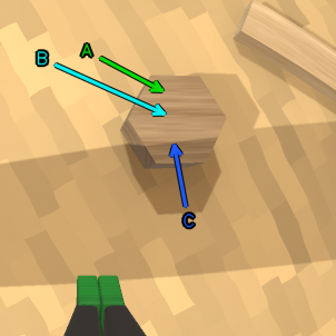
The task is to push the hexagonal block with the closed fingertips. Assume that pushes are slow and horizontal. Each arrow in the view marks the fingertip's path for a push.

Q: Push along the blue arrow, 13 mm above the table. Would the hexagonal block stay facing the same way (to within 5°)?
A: Yes
